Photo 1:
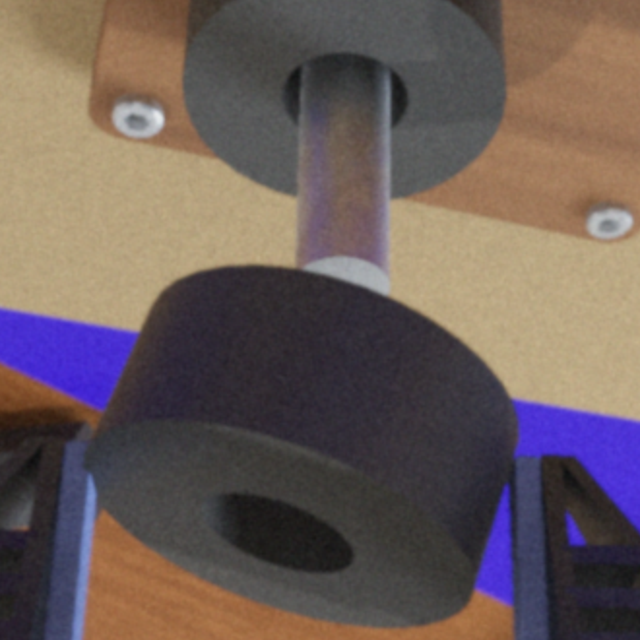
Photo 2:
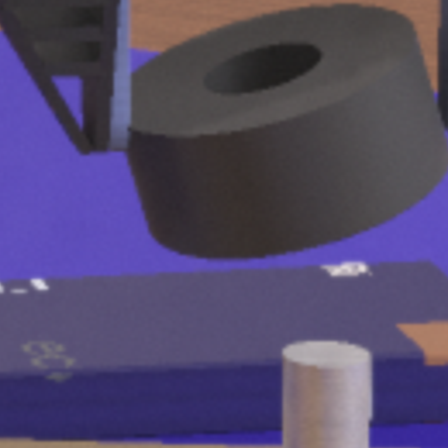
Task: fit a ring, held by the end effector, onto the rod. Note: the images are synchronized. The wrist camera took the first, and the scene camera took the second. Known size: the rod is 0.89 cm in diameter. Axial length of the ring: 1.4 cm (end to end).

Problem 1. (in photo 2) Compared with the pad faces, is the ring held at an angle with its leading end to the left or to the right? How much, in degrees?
Right, 17°
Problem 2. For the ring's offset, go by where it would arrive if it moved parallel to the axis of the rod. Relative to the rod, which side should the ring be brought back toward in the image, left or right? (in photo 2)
Right
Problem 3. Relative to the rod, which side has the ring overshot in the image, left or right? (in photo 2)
Left
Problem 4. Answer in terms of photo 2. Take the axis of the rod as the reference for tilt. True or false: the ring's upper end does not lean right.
true
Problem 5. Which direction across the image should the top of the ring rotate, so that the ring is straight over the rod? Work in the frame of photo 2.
Right
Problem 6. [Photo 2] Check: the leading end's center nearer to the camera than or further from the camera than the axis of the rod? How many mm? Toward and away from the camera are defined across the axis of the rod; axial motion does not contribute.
Further, 7 mm
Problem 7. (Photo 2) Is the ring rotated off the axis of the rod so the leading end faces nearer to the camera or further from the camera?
Further
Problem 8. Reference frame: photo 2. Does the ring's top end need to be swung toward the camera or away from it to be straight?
The top end needs to be swung away from the camera.
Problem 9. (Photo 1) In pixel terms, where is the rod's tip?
[342, 286]
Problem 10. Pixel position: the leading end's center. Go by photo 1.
[333, 386]
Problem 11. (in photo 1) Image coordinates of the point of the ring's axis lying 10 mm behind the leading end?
[294, 489]
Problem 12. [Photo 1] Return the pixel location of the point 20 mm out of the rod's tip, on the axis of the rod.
[338, 476]
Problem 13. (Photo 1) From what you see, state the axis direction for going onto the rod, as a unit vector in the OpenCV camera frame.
[-0.01, -0.88, 0.47]
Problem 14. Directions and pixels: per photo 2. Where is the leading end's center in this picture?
[299, 191]
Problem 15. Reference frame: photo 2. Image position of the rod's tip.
[326, 353]
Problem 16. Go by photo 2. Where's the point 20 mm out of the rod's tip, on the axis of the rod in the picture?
[326, 166]
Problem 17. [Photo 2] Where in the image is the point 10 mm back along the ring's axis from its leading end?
[273, 105]
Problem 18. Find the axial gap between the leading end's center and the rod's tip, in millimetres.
15 mm
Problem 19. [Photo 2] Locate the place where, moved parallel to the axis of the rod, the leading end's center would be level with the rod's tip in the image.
[298, 334]
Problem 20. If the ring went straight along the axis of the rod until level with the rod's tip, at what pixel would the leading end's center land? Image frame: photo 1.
[335, 238]
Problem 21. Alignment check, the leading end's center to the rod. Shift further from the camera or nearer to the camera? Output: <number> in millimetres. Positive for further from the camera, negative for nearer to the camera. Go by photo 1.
7
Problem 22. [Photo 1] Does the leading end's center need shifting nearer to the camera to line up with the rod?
No
